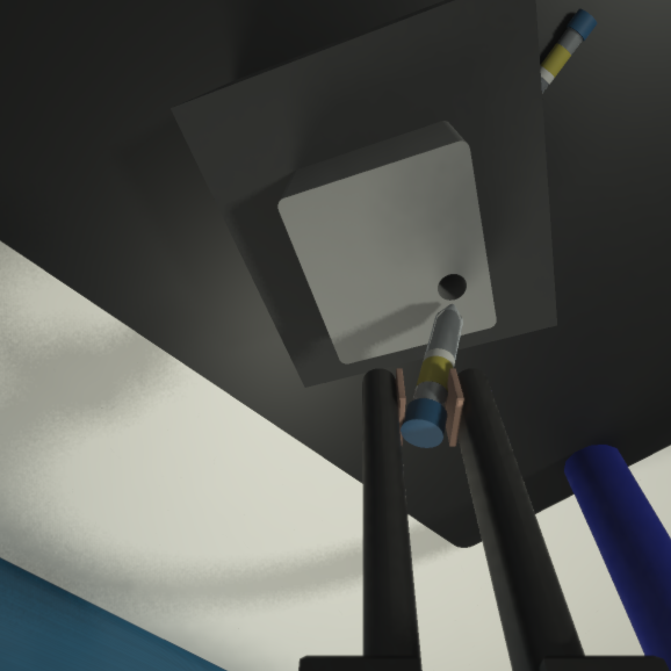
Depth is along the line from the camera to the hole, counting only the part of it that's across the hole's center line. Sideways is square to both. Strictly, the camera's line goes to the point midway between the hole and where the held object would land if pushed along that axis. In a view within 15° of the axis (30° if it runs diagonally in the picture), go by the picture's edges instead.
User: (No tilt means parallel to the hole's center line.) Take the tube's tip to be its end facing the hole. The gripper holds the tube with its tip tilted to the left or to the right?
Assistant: The tip is tilted to the right.
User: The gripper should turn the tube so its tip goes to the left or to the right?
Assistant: So the tip goes to the left.
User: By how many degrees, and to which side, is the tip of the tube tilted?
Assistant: 17° to the right
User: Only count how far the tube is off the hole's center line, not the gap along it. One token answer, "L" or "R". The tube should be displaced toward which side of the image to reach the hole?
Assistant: R
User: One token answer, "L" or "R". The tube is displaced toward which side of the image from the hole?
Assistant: L
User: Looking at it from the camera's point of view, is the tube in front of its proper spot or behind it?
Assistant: behind
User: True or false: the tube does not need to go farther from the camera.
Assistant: True
